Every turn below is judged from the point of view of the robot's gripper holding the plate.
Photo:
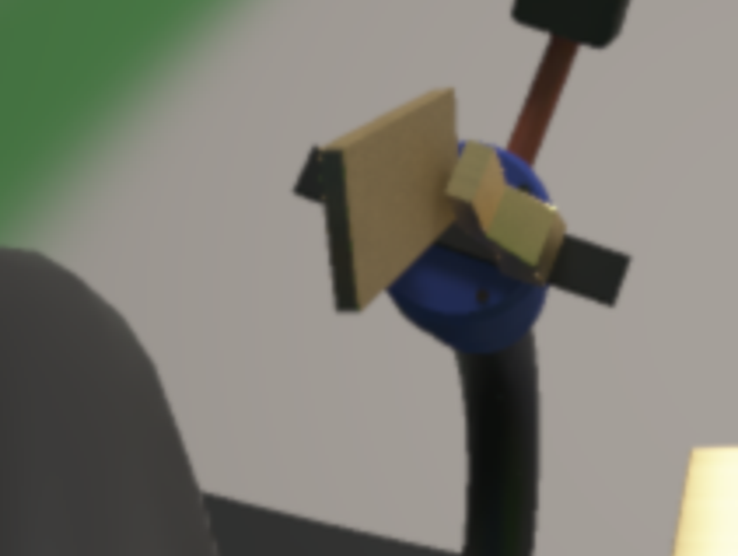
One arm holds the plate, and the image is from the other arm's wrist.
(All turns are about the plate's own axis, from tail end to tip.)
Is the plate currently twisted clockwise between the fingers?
yes
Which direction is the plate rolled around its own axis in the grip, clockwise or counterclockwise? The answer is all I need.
clockwise
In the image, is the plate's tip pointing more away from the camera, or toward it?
toward
